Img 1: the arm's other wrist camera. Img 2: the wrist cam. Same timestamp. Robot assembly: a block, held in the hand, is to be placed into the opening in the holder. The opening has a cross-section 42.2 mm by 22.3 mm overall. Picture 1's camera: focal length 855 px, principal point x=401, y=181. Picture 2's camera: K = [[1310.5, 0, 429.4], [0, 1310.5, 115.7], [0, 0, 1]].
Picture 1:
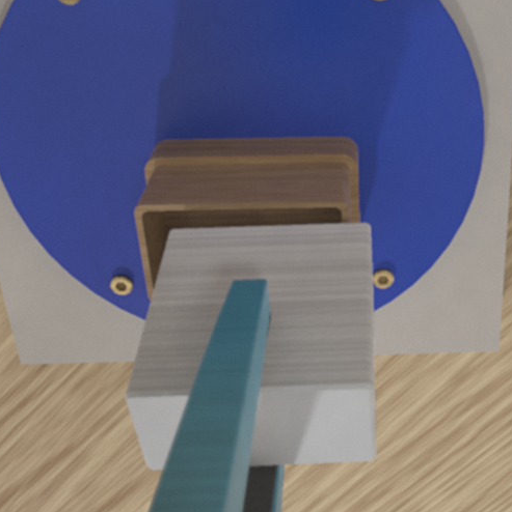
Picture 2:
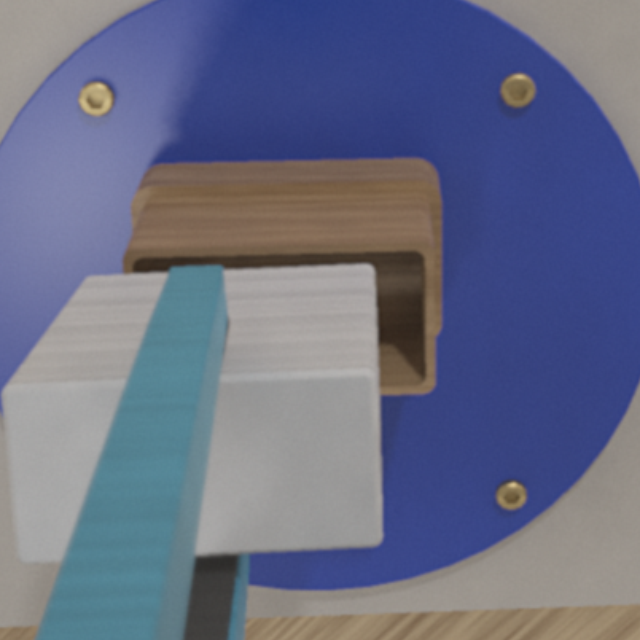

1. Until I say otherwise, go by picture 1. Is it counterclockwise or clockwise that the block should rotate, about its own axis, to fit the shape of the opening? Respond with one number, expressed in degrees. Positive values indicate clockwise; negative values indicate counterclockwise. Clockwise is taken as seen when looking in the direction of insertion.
+1
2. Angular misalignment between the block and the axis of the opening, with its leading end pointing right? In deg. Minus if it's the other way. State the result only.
-2
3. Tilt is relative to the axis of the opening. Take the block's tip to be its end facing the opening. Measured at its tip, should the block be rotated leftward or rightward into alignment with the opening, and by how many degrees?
Rightward, 2°
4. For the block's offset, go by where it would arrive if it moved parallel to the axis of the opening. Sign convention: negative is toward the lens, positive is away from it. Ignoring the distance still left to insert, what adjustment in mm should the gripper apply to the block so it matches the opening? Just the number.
2
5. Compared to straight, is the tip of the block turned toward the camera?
Yes
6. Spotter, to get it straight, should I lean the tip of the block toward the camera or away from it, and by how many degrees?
Away from the camera, 9°
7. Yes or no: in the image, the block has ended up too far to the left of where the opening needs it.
No
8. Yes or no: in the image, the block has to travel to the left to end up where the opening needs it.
Yes
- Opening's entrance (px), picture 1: x=246, y=253
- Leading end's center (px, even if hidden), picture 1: x=275, y=262
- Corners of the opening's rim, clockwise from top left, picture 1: x=140, y=211, x=341, y=206, x=344, y=293, x=154, y=298
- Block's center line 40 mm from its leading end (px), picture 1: x=257, y=416
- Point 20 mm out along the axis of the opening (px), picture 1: x=233, y=308
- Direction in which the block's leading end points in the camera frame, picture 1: [-0.04, -0.60, 0.80]
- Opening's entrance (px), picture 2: x=282, y=323
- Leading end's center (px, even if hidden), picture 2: x=233, y=340
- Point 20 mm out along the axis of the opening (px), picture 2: x=273, y=394
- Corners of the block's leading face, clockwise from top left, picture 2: x=88, y=279, x=370, y=267, x=375, y=400, x=98, y=413
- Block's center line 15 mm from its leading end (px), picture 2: x=222, y=378
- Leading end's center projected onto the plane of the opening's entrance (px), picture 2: x=236, y=326
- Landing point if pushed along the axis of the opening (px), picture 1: x=276, y=251
